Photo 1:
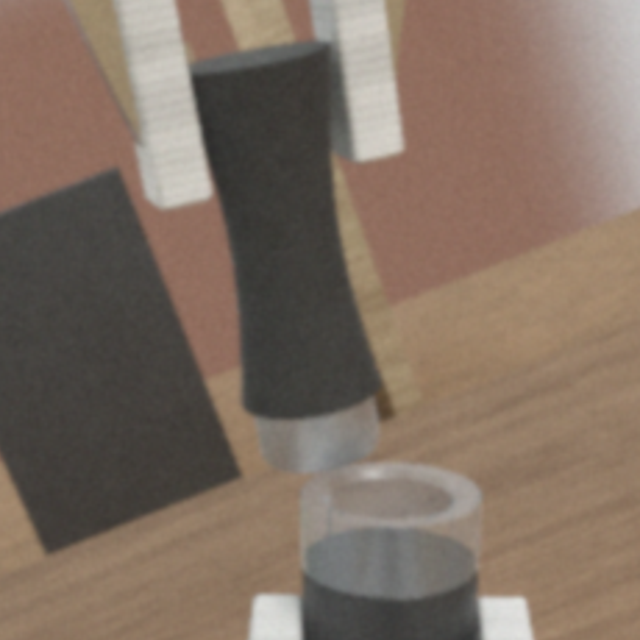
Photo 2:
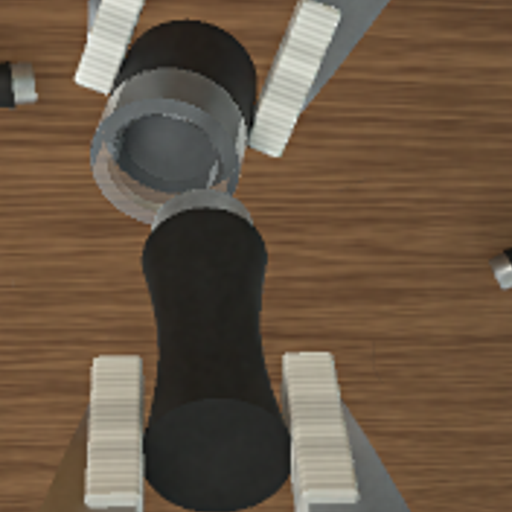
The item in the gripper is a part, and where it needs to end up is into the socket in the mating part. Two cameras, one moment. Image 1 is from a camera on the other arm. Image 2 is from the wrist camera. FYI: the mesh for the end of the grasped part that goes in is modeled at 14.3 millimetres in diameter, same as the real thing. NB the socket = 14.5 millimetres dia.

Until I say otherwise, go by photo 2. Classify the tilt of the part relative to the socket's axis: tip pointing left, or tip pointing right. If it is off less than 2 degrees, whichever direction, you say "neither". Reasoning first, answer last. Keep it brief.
Tip at (202, 230)
30 mm back along its center line: (211, 367)
If it were straight, that would be at (168, 372)
The difference has a component of 39.7 px right
At about 8.4 px/mm, that's 39.7 / 8.4 = 4.7 mm
Its tail end leans asin(4.7 / 30) = 9° that way, so its tip points left
=> left
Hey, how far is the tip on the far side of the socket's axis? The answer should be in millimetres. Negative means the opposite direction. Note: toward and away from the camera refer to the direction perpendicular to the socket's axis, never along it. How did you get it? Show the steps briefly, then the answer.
Photo 2: tip at (202, 230), socket at (164, 164)
Photo 1: tip at (321, 448), socket at (390, 492)
Let g be the gap along the axis, d the offset away from photo 2's camera, and s the offset to the right in photo 2
s ≈ 7.5 mm
In photo 2 it looks 7.2 mm out along the axis: 0.55 g + 0.83 d - 0.03 s = 7.2
In photo 1 it looks 5.2 mm out along the axis: 0.93 g + 0.35 d - 0.05 s = 5.2
Solving: g = 3.5 mm, d = 6.6 mm
=> 6.6
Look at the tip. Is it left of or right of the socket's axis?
right
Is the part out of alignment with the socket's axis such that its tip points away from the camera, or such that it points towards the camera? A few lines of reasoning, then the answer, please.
Tip at (202, 230)
30 mm back along its center line: (211, 367)
If it were straight, that would be at (168, 372)
The difference has a component of 14.4 px towards the camera
At about 6.27 px/mm, that's 14.4 / 6.27 = 2.3 mm
Its tail end leans asin(2.3 / 30) = 4° that way, so its tip points away from the camera
=> away
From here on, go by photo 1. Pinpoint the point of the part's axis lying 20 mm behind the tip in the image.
(293, 289)
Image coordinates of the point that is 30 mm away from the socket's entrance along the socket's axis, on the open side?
(393, 233)
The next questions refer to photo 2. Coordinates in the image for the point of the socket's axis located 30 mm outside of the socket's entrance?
(123, 297)
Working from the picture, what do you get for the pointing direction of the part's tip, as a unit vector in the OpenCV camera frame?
[0.03, -0.54, 0.84]
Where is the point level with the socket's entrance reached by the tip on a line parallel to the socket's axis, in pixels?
(205, 216)
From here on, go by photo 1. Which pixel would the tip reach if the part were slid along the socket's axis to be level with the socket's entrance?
(321, 475)
